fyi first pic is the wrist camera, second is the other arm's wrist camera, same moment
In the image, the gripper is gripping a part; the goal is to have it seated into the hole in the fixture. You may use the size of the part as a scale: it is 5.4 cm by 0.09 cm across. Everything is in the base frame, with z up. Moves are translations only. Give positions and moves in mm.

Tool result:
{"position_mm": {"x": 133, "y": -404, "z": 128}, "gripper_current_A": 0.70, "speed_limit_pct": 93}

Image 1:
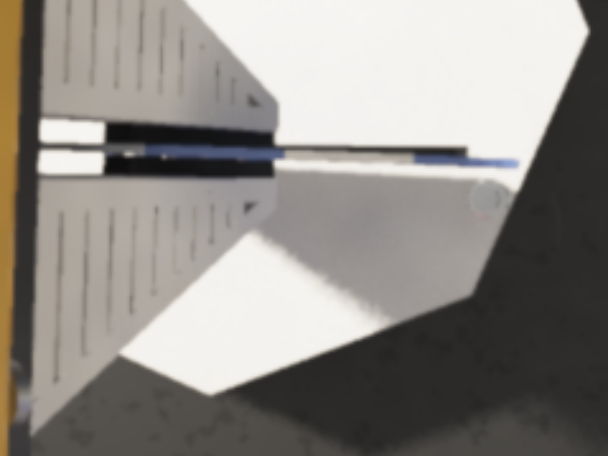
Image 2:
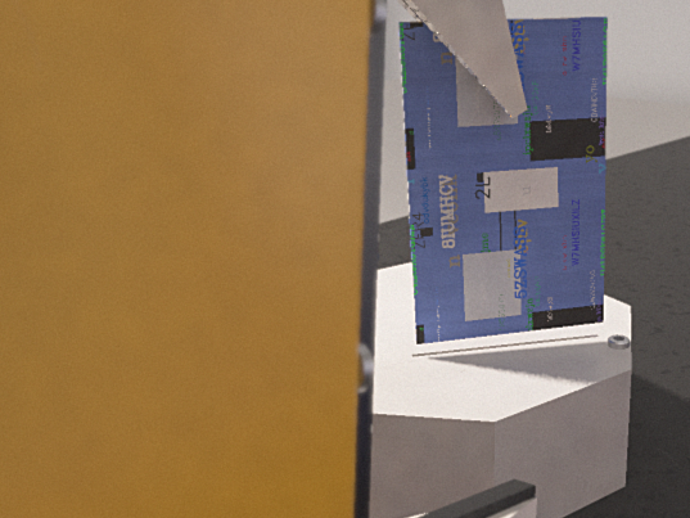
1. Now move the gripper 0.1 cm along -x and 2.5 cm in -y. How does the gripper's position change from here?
{"x": -1, "y": -25, "z": 0}

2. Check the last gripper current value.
0.70 A
